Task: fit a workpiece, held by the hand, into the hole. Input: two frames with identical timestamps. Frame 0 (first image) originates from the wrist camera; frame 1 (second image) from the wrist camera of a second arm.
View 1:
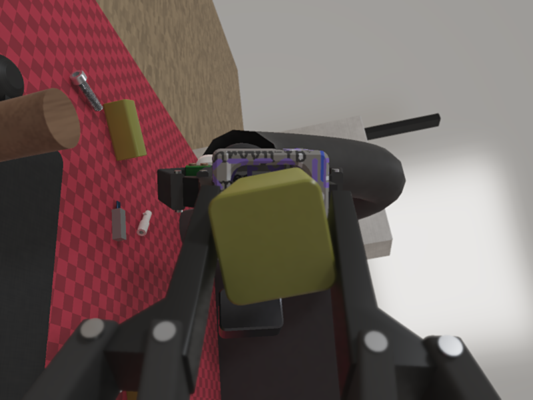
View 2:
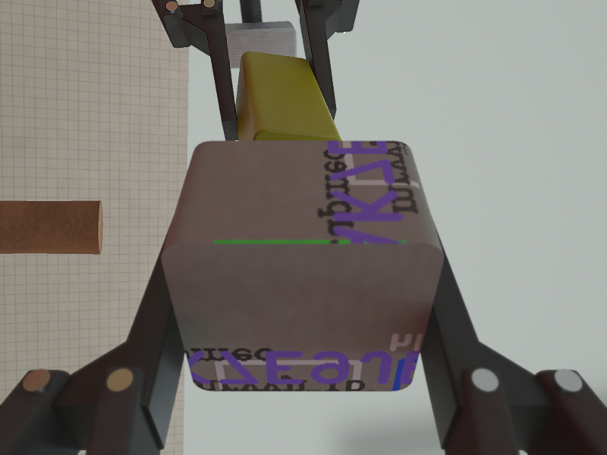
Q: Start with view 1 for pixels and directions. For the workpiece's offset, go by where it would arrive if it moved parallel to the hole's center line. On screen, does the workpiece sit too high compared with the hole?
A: Yes
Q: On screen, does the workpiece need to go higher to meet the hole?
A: No
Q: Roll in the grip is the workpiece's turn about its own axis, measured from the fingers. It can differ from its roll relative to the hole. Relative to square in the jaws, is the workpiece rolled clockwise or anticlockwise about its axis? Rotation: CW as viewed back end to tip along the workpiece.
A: Anticlockwise
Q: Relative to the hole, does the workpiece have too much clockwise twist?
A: No.
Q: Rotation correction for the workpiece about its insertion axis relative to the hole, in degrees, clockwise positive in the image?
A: +11
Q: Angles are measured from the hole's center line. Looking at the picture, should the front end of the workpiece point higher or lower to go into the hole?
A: higher
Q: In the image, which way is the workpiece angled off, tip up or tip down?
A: Tip down
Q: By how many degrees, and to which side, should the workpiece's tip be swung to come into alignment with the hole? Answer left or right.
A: 9 degrees, left
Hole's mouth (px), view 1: (269, 204)
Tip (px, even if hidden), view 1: (274, 207)
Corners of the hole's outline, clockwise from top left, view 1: (230, 165), (308, 164), (307, 241), (231, 243)
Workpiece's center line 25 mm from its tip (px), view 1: (274, 217)
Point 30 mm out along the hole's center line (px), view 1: (280, 215)
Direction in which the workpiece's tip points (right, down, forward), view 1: [0.03, -0.10, 0.99]
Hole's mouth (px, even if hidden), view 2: (298, 220)
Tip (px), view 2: (293, 172)
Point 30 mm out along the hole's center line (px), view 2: (298, 161)
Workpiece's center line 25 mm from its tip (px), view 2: (283, 135)
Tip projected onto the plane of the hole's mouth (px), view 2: (291, 227)
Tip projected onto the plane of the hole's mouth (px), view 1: (265, 198)
